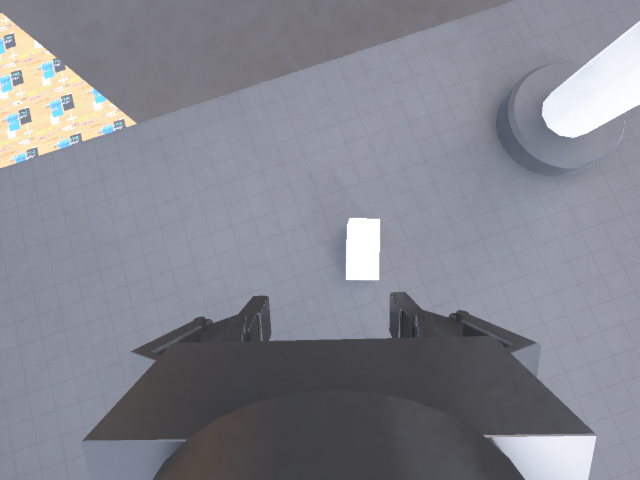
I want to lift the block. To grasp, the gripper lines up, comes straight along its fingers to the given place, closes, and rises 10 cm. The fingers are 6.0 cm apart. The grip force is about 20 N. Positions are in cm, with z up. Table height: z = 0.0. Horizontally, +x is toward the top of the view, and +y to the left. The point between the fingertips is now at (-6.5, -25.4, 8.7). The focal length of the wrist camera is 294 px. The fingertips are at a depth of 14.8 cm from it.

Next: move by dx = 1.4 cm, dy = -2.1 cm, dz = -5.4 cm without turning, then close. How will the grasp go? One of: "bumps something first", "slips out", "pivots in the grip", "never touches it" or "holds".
never touches it

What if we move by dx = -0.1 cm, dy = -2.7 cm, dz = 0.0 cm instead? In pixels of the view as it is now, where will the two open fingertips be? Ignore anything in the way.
(324, 317) and (444, 314)

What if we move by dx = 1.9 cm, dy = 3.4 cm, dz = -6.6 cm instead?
(242, 277) and (323, 275)

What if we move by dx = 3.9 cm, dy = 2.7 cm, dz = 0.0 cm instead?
(220, 238) and (334, 235)

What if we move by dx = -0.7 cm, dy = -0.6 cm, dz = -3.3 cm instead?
(290, 320) and (388, 318)

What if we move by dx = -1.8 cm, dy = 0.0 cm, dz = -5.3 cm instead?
(284, 333) and (373, 331)

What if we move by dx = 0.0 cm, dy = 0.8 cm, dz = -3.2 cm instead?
(267, 308) and (365, 306)

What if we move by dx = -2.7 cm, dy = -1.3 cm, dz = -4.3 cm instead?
(303, 350) and (397, 348)
